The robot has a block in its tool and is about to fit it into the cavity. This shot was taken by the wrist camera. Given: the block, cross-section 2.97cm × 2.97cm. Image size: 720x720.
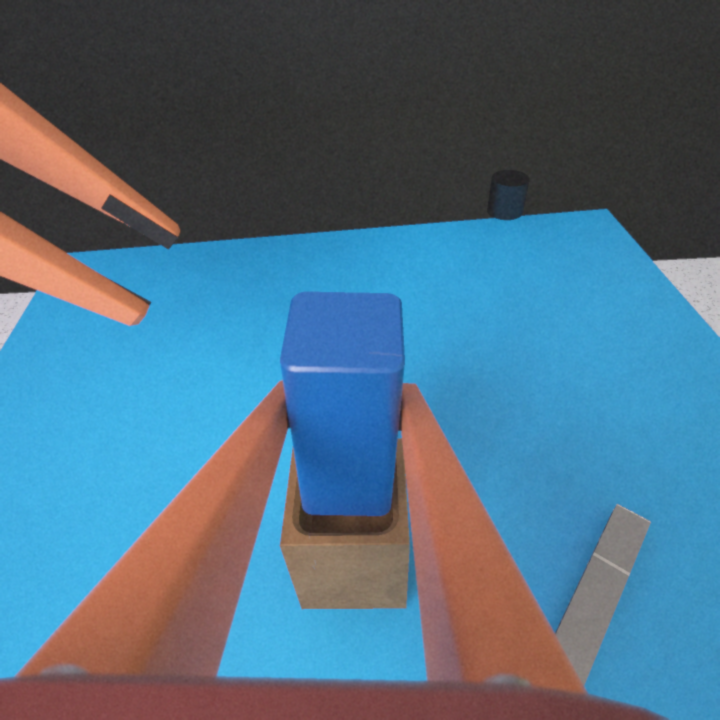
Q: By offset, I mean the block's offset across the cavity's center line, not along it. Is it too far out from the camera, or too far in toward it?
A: Too far out from the camera, 0.8 mm.
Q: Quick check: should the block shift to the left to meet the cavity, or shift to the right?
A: It should shift to the left.
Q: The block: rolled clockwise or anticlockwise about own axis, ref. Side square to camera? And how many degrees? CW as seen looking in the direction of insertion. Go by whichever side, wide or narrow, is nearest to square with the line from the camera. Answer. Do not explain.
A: 3 degrees clockwise
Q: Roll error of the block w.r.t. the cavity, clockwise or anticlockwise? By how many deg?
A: 1 degree clockwise
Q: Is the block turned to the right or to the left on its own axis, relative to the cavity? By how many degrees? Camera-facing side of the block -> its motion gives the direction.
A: 1 degree left
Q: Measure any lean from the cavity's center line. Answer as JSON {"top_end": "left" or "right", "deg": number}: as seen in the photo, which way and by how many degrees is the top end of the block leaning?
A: {"top_end": "right", "deg": 3}
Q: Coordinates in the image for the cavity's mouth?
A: (346, 487)
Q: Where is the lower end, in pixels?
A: (347, 477)
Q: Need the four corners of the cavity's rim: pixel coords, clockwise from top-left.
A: (305, 450), (390, 448), (393, 529), (296, 530)
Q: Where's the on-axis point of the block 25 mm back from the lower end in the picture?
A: (346, 434)
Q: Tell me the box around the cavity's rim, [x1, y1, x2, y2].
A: [296, 448, 393, 530]
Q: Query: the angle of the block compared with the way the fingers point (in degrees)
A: 62
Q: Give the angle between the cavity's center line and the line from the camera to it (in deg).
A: 32
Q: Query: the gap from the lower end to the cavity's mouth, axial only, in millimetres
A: 5.2
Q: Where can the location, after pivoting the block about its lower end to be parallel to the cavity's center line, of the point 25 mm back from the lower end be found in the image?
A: (343, 433)
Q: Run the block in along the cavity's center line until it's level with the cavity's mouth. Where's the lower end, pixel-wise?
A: (348, 484)
